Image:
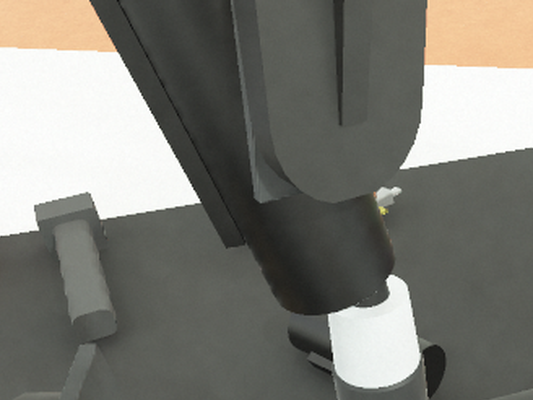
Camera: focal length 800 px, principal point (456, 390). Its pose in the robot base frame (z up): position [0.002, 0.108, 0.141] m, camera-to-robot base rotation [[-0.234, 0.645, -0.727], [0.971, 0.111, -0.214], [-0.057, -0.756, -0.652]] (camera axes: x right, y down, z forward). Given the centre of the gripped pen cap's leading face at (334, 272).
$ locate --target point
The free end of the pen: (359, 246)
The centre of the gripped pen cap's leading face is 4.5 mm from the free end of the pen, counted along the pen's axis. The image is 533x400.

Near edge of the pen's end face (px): (360, 253)
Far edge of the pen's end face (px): (358, 239)
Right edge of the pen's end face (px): (373, 243)
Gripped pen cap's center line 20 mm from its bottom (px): (275, 138)
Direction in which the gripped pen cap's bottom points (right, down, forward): [0.23, 0.65, 0.72]
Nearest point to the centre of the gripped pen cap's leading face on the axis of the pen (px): (355, 219)
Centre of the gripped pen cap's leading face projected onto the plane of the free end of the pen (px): (339, 300)
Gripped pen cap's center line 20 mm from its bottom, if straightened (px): (307, 124)
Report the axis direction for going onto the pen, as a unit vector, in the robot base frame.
[0.00, 0.00, -1.00]
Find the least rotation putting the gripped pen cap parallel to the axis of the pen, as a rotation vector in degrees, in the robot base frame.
[-8, -9, 0]
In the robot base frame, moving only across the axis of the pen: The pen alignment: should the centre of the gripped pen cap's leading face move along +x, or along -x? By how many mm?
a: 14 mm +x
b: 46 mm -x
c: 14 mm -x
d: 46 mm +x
c
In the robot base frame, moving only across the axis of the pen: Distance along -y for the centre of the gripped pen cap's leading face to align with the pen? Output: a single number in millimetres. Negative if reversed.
2
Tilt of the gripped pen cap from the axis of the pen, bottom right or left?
Right
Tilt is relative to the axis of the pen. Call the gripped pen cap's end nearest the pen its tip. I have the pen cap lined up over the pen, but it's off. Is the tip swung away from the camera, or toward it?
Away from the camera.
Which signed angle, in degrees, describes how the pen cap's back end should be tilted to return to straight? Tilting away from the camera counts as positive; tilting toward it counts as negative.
+5°
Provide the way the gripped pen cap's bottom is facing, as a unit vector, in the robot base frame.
[-0.16, 0.14, -0.98]
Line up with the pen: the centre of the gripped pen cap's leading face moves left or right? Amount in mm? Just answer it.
4 mm right
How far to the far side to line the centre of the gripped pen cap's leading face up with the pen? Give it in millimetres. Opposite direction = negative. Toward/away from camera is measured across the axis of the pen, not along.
14
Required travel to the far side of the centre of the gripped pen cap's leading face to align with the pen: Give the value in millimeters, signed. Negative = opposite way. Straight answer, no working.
14
